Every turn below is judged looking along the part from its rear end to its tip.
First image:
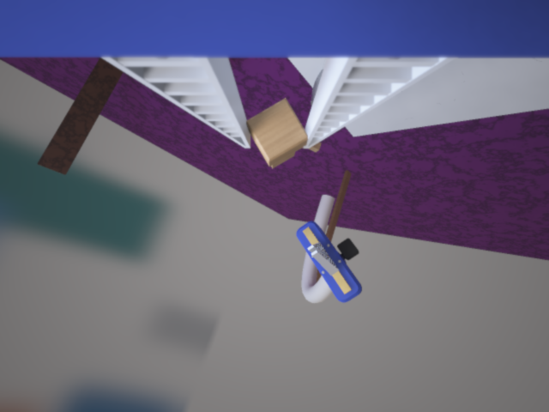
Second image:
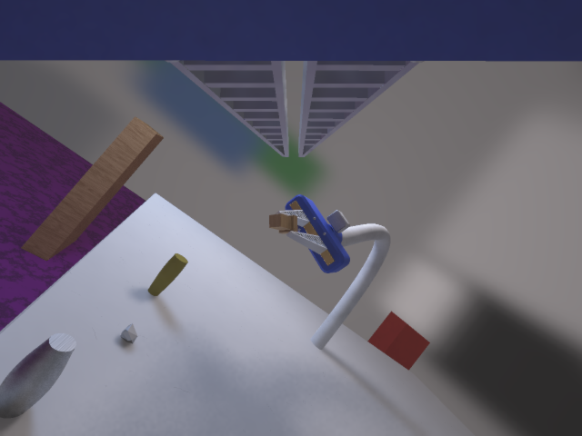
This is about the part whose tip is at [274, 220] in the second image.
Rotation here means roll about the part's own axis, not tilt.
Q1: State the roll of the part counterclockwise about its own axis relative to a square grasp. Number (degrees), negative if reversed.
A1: 31
